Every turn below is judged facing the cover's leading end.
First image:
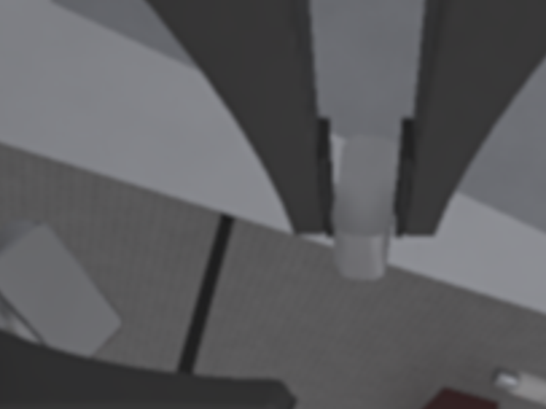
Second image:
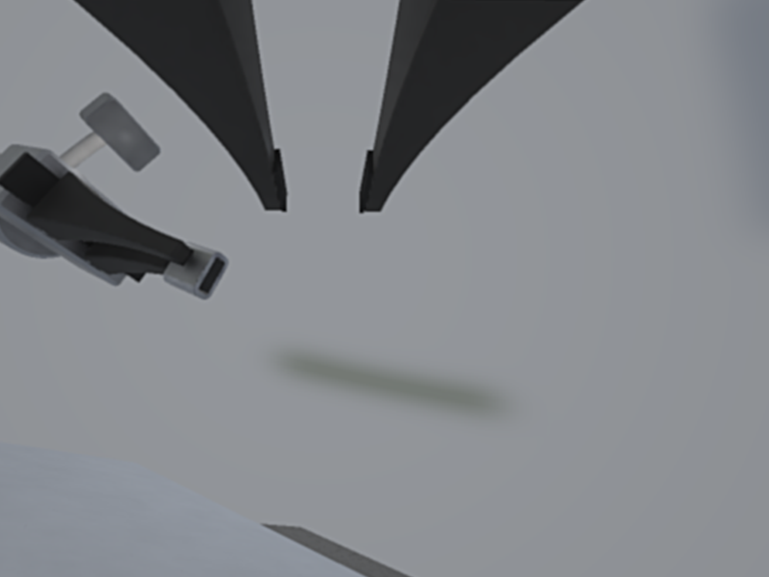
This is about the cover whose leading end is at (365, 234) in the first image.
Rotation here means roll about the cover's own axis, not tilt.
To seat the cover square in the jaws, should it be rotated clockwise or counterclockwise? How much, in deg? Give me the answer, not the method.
Clockwise, 6°

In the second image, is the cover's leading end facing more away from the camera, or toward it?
Toward
